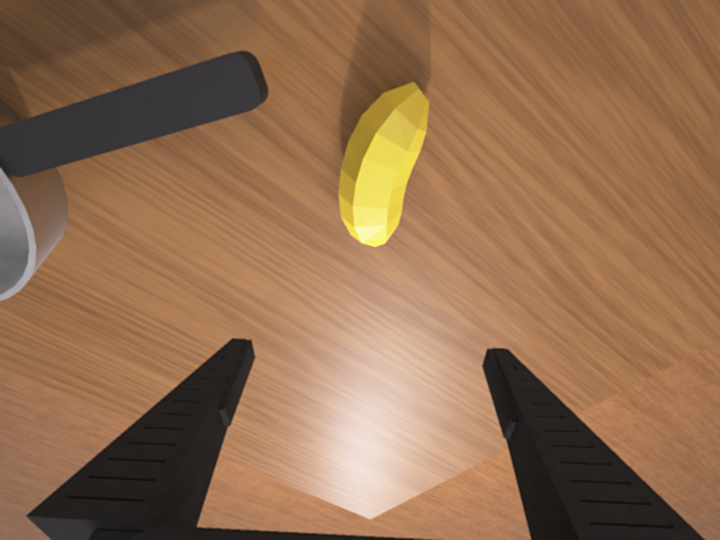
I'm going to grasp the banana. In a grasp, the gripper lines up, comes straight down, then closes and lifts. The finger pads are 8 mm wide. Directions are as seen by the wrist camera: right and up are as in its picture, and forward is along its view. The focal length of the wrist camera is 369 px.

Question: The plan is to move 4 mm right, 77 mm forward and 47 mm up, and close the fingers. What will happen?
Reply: The fingers miss it, and close on air.
